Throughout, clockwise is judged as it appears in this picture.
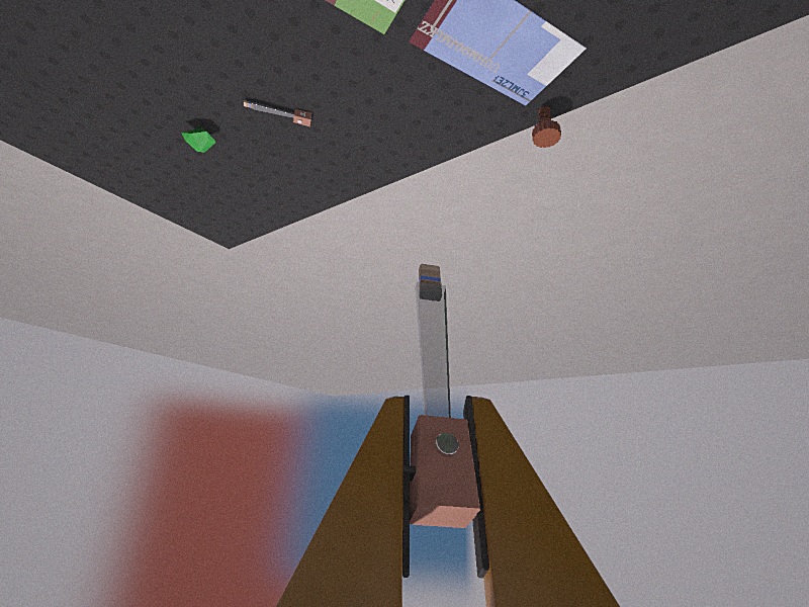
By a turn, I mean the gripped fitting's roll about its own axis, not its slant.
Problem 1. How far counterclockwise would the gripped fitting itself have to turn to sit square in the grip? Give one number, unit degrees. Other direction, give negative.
10
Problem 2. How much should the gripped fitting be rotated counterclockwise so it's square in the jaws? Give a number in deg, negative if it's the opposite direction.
10
